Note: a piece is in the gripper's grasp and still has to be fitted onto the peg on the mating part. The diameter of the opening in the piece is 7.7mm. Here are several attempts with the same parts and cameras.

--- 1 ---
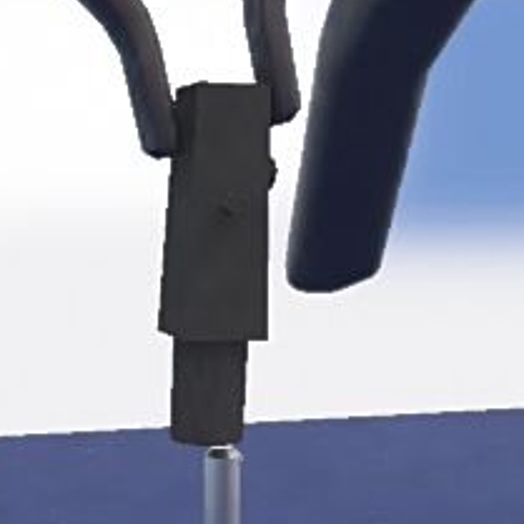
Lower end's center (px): [206, 438]
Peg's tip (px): [222, 446]
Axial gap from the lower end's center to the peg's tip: 1.6 mm

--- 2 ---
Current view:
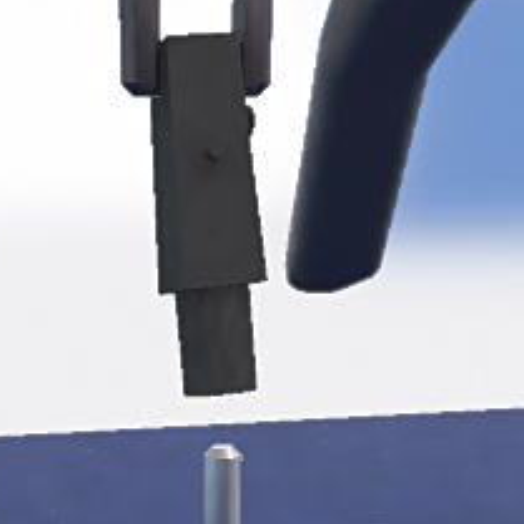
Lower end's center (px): [220, 393]
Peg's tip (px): [222, 446]
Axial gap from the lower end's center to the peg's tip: 10.2 mm

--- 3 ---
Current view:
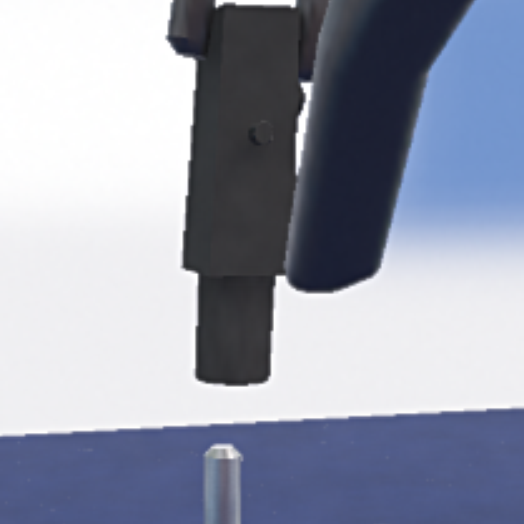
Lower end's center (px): [232, 379]
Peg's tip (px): [222, 446]
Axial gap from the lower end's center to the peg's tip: 13.3 mm

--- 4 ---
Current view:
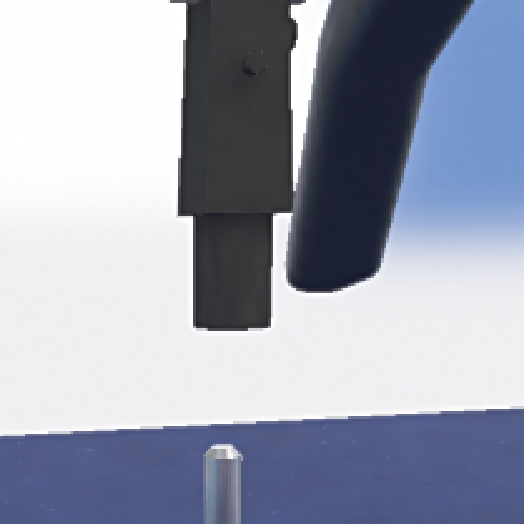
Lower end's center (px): [232, 327]
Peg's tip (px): [222, 446]
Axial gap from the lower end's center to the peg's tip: 23.4 mm

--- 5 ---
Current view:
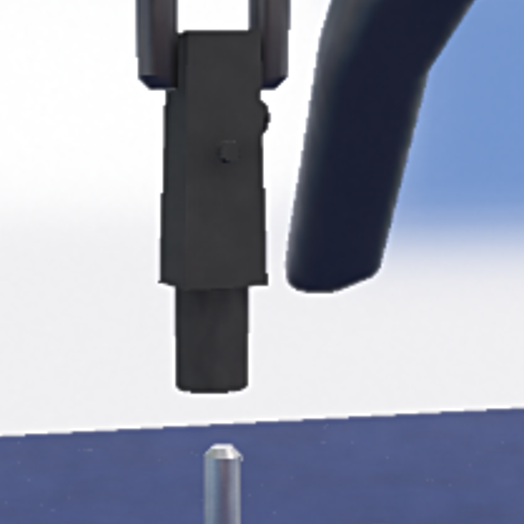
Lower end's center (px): [211, 387]
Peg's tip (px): [222, 446]
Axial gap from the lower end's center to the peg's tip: 10.8 mm

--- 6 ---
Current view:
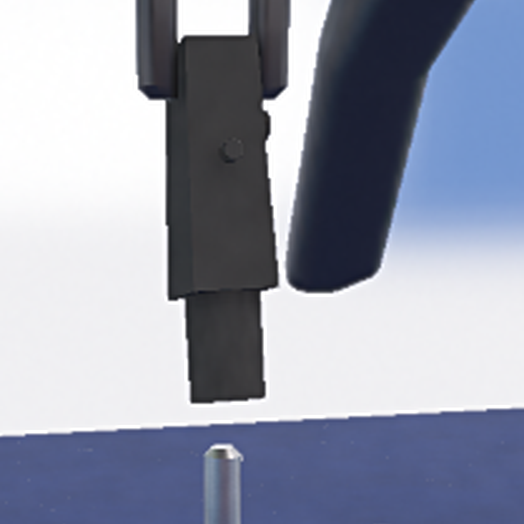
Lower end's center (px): [227, 401]
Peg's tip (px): [222, 446]
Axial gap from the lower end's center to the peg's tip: 9.5 mm

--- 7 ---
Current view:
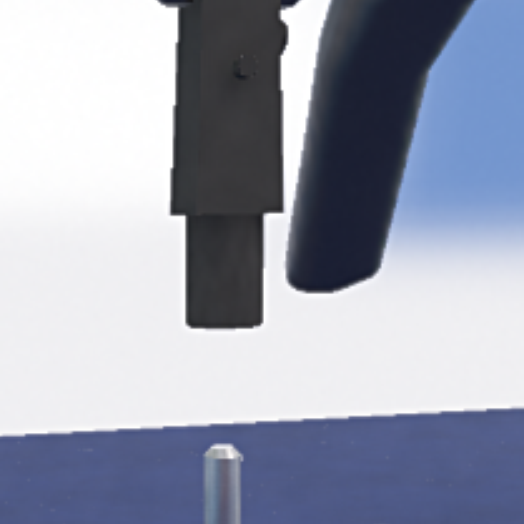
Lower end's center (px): [224, 325]
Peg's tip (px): [222, 446]
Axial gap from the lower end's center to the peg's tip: 23.4 mm

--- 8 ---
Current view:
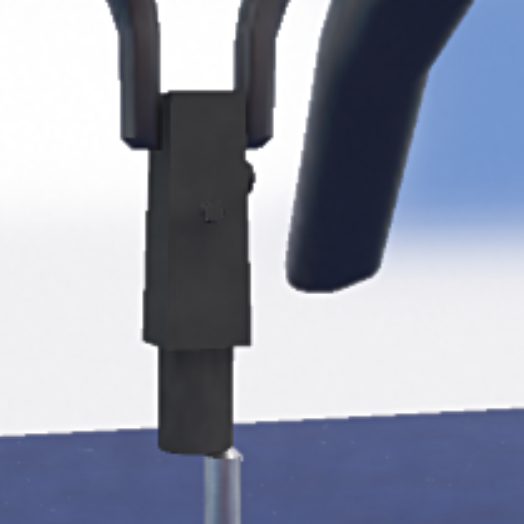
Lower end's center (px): [195, 447]
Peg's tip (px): [222, 446]
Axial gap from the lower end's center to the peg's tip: 0.3 mm
